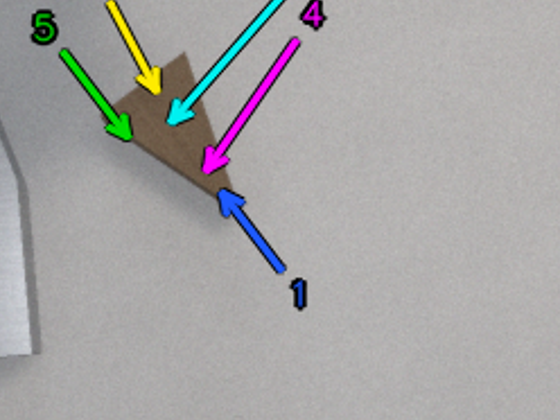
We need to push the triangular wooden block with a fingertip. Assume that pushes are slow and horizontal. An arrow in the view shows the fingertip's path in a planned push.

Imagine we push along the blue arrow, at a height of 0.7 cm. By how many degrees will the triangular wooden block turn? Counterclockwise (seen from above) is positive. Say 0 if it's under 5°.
0
